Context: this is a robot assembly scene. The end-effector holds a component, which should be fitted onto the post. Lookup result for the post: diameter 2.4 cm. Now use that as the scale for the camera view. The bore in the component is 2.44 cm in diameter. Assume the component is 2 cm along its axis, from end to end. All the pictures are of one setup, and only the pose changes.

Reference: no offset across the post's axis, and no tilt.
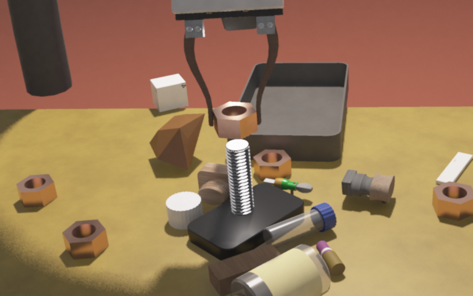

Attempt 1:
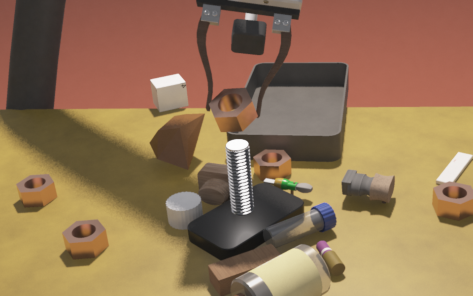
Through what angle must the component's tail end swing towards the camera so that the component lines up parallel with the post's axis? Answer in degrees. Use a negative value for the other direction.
-17
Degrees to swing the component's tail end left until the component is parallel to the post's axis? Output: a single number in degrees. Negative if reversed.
-13
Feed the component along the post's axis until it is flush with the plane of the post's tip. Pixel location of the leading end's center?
[238, 145]
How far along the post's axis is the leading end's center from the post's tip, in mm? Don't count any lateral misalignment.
30 mm

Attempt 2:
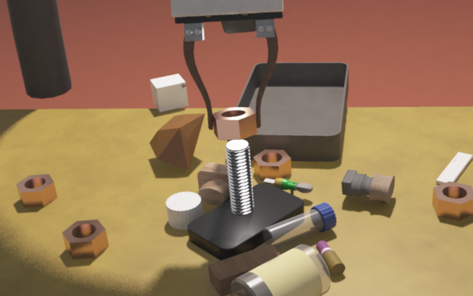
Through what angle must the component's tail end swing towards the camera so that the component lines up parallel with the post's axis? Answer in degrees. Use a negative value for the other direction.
9
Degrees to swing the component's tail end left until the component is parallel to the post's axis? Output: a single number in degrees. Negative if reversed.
-1
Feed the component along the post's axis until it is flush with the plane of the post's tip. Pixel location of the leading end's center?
[236, 146]
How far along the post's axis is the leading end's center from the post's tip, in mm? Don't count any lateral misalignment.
14 mm

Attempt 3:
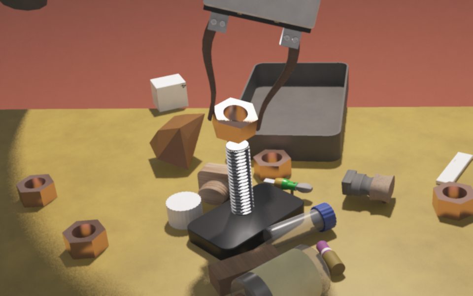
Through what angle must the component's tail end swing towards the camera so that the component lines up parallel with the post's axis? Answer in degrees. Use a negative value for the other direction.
-17
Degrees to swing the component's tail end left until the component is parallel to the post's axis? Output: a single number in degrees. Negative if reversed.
9
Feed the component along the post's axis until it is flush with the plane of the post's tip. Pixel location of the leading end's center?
[235, 144]
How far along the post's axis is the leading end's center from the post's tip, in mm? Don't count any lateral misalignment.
17 mm

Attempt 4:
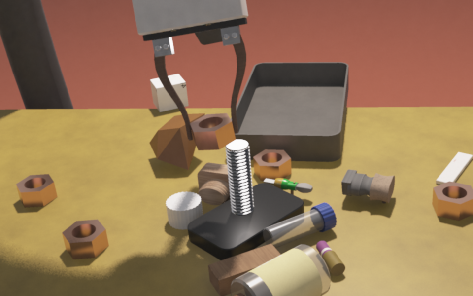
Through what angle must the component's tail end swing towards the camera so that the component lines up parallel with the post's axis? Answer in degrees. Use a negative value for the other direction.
1
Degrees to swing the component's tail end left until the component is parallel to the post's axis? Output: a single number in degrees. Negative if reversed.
-7
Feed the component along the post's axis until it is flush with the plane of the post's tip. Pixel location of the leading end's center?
[215, 143]
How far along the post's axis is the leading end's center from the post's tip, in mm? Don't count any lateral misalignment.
3 mm
